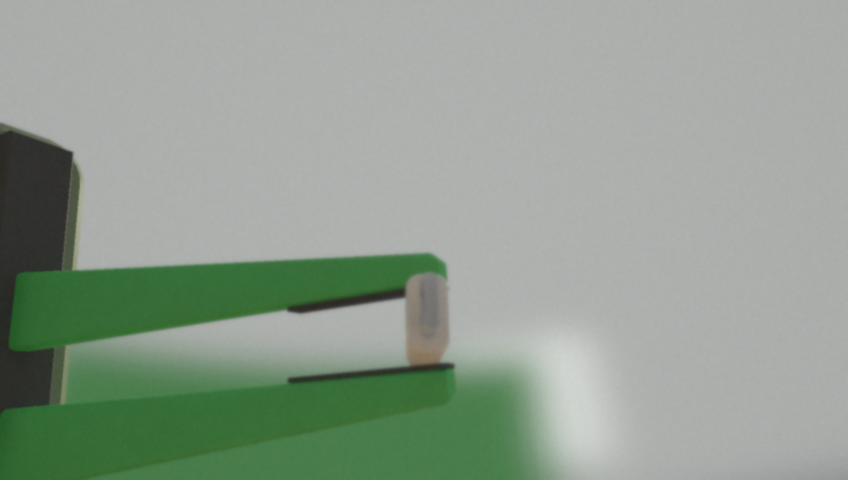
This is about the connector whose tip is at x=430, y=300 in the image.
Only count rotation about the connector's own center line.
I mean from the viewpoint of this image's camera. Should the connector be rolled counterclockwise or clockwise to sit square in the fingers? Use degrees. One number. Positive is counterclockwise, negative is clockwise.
+2
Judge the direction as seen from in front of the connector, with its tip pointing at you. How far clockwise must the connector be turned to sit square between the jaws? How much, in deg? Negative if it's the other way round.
-2
